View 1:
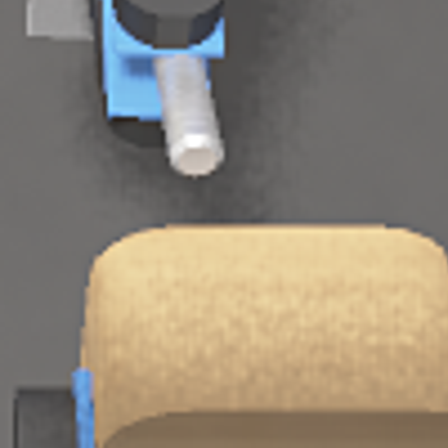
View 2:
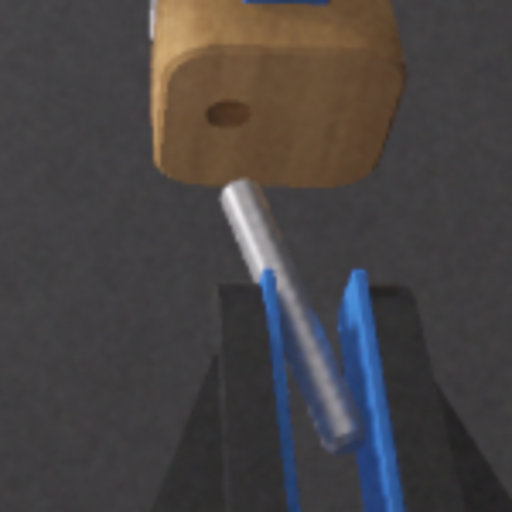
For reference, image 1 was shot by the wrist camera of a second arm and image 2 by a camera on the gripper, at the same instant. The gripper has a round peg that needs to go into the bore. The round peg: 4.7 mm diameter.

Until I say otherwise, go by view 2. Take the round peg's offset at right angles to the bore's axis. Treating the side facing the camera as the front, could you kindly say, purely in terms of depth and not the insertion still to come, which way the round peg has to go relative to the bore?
Toward the back

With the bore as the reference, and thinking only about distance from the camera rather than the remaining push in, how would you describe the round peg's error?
Closer to the camera than the target

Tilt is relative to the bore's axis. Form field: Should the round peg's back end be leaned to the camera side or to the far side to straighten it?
The back end should be leaned 3.0° to the camera side.

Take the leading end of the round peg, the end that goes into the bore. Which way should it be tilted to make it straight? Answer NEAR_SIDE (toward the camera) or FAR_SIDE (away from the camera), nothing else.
FAR_SIDE

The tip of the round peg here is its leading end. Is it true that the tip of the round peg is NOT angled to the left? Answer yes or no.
no

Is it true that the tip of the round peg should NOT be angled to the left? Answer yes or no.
yes

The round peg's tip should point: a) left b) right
b
